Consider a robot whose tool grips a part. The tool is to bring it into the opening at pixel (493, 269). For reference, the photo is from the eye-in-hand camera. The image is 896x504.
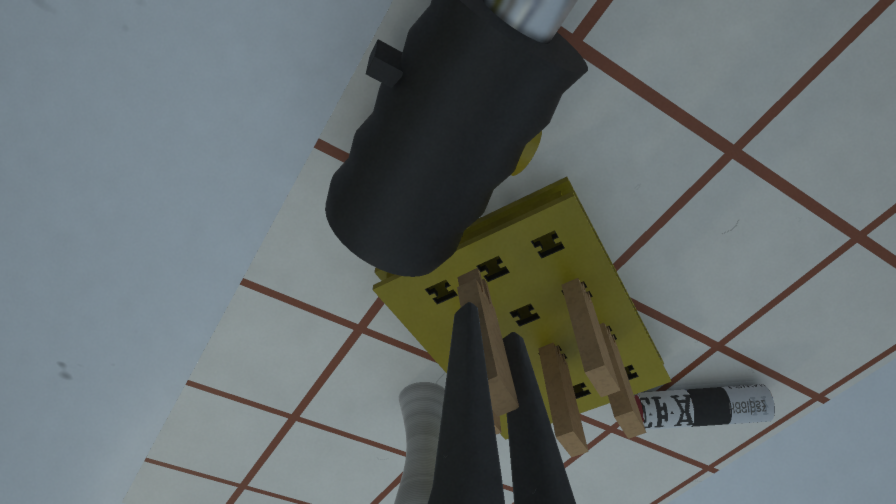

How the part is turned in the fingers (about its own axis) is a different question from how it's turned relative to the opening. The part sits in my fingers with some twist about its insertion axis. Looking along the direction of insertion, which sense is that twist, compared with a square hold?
Clockwise

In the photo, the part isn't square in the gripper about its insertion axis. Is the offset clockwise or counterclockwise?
Clockwise

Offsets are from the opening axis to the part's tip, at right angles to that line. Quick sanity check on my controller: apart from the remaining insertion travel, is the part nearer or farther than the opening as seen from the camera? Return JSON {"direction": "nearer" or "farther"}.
{"direction": "nearer"}

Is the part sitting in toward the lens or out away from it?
in

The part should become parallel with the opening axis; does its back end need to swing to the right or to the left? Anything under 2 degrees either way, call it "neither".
left

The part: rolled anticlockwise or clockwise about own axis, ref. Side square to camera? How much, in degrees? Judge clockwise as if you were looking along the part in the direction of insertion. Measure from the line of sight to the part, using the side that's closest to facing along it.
16.4 degrees anticlockwise

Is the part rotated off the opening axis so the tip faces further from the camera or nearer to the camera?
further

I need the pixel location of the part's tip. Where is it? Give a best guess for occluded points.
(472, 279)

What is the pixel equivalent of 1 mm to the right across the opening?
3.3

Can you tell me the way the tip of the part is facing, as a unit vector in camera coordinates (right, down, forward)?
[-0.10, -0.56, 0.82]

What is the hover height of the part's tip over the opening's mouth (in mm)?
11.0

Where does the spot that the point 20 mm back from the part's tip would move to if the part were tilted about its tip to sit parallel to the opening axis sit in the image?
(476, 329)

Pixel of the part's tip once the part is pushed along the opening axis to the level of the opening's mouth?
(470, 255)

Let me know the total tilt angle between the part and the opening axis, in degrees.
5.4
